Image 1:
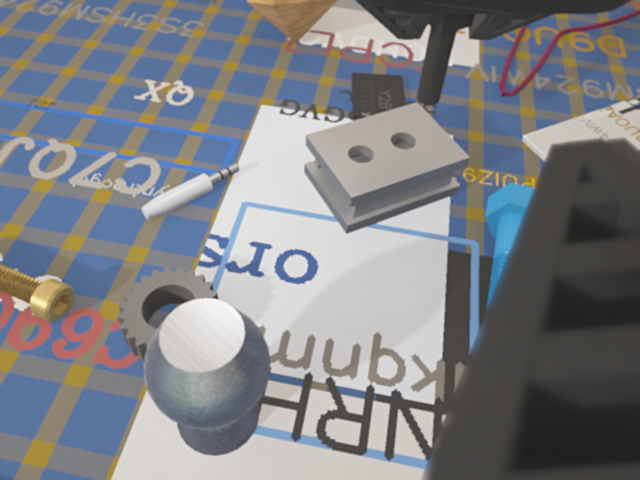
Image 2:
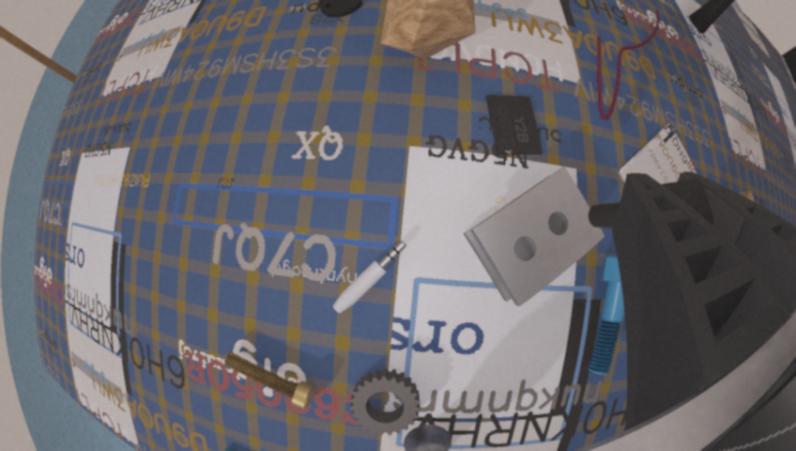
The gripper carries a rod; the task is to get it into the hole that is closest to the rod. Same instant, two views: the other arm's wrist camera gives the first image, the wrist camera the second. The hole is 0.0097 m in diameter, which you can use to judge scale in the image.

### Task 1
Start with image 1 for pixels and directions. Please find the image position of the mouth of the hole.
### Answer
(403, 140)
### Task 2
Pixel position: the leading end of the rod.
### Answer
(427, 99)
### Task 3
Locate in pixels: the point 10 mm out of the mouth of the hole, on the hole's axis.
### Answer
(408, 119)
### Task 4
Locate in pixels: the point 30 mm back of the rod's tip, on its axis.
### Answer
(444, 27)
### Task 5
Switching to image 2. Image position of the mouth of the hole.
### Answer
(558, 223)
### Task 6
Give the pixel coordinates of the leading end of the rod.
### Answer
(595, 215)
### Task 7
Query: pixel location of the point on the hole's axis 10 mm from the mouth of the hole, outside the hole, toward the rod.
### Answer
(570, 220)
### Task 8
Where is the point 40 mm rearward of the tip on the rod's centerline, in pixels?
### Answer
(678, 214)
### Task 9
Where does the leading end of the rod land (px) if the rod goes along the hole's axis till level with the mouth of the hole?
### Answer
(569, 222)
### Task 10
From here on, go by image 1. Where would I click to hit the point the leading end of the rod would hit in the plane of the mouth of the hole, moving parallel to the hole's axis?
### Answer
(417, 141)
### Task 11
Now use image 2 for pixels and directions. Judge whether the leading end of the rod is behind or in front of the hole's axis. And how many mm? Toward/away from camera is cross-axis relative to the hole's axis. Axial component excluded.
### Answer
Behind, 5.2 mm
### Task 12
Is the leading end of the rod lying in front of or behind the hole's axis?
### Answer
Behind
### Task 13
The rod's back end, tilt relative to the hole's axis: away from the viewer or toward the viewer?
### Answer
Toward
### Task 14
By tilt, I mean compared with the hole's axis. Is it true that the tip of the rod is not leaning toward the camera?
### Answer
Yes
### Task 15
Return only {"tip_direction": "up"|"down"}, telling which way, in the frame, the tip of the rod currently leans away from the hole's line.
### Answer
{"tip_direction": "up"}
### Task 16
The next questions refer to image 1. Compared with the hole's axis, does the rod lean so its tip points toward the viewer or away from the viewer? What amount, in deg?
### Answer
Away, 8 degrees
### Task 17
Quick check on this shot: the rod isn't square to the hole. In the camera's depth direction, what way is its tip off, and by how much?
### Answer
Away from the camera, 8°
